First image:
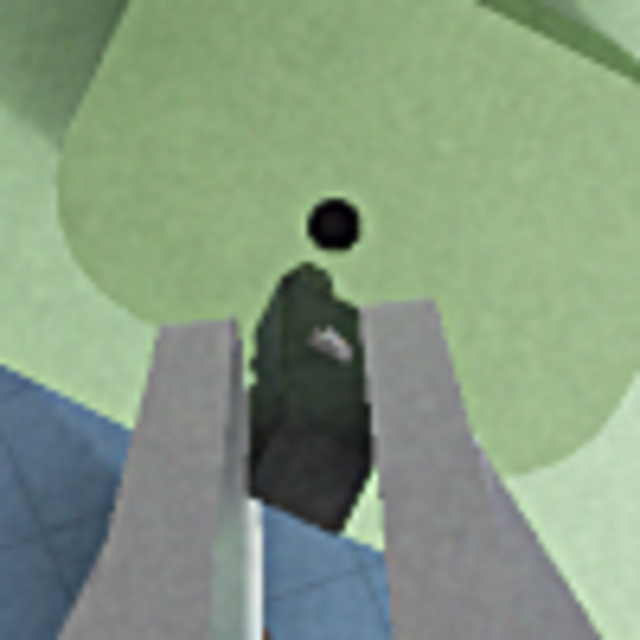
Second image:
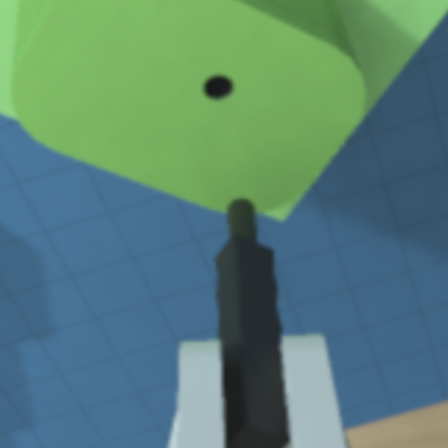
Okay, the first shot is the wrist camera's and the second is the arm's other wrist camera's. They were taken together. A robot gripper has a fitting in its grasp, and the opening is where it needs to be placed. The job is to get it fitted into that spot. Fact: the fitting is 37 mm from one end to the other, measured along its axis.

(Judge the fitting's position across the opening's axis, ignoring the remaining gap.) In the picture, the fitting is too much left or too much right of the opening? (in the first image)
Too much left

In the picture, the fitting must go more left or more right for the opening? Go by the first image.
More right

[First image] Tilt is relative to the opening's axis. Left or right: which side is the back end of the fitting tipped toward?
Right

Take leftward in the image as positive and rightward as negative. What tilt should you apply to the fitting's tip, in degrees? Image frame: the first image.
-4°

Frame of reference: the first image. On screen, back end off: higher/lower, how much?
Lower, 2°

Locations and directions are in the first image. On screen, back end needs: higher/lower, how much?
Higher, 2°

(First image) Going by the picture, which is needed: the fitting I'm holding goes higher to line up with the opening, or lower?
lower

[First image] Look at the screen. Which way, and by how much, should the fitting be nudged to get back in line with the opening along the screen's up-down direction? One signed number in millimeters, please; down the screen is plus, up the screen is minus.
+0.9 mm
